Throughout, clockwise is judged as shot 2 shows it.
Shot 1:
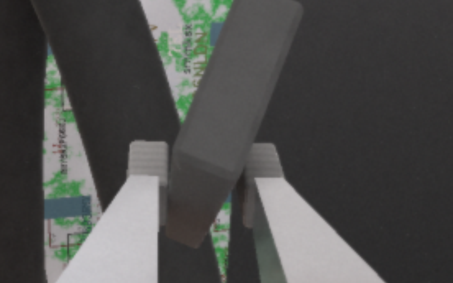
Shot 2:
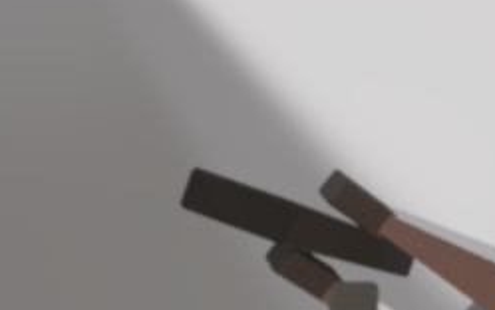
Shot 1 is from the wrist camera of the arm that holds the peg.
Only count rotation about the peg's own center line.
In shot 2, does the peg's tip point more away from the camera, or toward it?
toward

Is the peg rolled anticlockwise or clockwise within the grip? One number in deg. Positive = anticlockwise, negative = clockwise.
21

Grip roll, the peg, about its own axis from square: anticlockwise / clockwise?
anticlockwise
